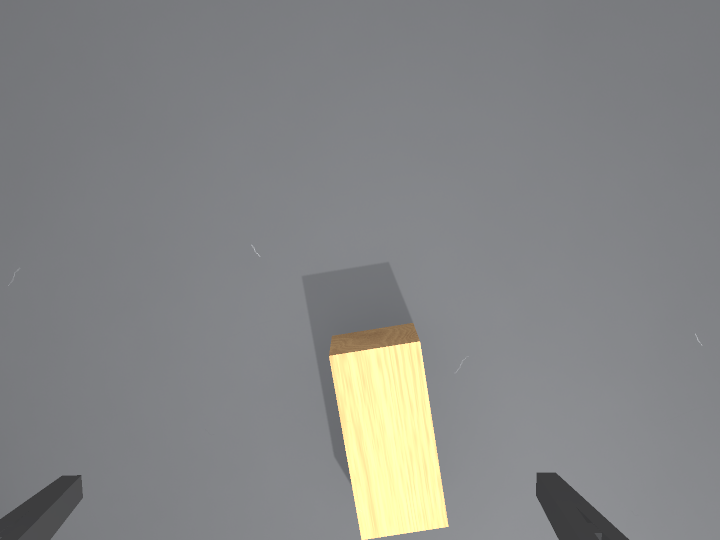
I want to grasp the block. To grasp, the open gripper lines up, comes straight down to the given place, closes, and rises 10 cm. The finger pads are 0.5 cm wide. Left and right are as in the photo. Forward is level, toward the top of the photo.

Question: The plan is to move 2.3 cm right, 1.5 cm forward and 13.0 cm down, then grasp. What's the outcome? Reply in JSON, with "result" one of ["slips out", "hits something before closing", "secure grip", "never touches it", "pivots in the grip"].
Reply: {"result": "never touches it"}

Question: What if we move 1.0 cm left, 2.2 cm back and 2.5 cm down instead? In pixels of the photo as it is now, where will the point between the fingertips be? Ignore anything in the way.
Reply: (276, 518)

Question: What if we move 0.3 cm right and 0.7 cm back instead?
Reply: (322, 517)

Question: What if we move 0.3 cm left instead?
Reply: (296, 485)
